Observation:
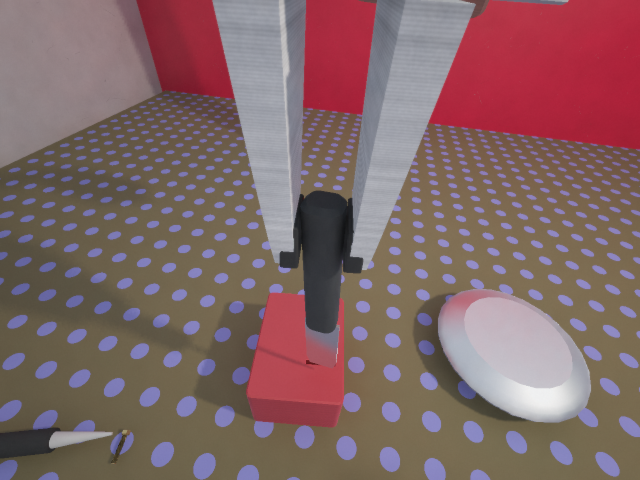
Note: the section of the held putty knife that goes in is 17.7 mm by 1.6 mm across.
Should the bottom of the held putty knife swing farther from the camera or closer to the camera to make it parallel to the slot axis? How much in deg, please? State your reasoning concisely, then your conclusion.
If it were straight, the held putty knife would be seen about 25° from end-on
It's seen about 26° from end-on
Its tail end leans 26 - 25 = 1° farther from the camera, so its bottom points closer to the camera
Answer: 1° farther
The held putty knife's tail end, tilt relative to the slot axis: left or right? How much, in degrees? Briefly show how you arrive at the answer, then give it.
Bottom at (321, 364)
50 mm back along its center line: (322, 315)
If it were straight, that would be at (327, 317)
The difference has a component of 5.1 px left
At about 2.07 px/mm, that's 5.1 / 2.07 = 2.5 mm
Its tail end leans asin(2.5 / 50) = 3° that way, so its bottom points right
Answer: 3° left
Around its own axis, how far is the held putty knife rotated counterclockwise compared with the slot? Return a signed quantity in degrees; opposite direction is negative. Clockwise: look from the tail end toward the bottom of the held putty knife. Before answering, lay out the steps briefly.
Across its bottom, its midline runs from (310, 361) to (332, 368)
Matched to the slot, that would run from (309, 363) to (333, 365)
So it's rolled about 14° clockwise
Answer: -14
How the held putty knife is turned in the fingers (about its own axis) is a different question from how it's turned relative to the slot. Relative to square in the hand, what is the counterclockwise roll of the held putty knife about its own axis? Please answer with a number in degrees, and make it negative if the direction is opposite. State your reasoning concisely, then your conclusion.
Across its bottom, its midline runs from (310, 361) to (332, 368)
Square in the fingers, that would run from (309, 363) to (333, 365)
So it's rolled about 14° clockwise
Answer: -14
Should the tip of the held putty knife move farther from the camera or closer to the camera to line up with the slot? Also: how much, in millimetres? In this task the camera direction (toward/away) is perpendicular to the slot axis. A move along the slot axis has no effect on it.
6.0 mm farther
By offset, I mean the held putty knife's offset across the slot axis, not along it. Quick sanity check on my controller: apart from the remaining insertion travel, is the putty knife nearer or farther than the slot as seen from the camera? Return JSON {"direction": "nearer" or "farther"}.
{"direction": "nearer"}
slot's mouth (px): (320, 362)
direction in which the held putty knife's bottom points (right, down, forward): [0.00, 0.75, 0.66]
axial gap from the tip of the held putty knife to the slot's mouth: 10.5 mm
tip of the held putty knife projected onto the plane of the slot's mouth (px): (320, 372)
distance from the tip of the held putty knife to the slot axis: 6.0 mm
